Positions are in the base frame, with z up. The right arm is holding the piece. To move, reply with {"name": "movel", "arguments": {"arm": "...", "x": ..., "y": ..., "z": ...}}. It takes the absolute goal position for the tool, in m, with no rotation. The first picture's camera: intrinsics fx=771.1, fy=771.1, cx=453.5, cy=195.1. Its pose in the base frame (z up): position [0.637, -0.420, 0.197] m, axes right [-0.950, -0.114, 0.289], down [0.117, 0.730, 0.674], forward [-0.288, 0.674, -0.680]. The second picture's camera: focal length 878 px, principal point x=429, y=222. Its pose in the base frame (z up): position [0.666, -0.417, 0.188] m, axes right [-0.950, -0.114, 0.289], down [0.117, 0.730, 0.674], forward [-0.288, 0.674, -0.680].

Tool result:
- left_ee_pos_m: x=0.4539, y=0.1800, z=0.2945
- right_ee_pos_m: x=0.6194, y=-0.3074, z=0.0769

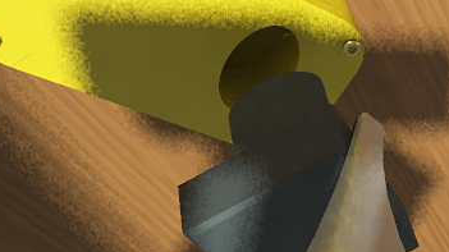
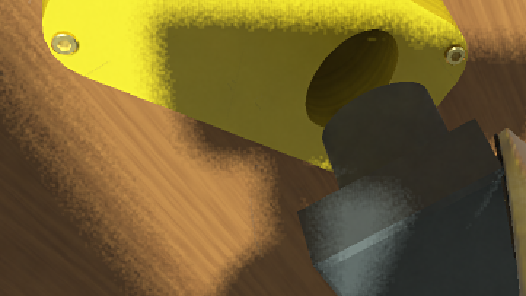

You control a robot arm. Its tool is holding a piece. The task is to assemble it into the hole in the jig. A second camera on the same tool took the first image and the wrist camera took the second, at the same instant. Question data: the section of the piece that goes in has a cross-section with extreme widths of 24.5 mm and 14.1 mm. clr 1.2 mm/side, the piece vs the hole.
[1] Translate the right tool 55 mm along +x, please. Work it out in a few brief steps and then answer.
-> Now at x=0.6194, y=-0.3074, z=0.0769
Move by x=0.0550, y=0.0000, z=0.0000
x: 0.6194 + 0.0550 = 0.6744
y: -0.3074 + 0.0000 = -0.3074
z: 0.0769 + 0.0000 = 0.0769
Answer: {"name": "movel", "arguments": {"arm": "right", "x": 0.6744, "y": -0.3074, "z": 0.0769}}
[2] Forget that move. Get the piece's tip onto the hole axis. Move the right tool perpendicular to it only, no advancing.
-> {"name": "movel", "arguments": {"arm": "right", "x": 0.6219, "y": -0.3090, "z": 0.0769}}
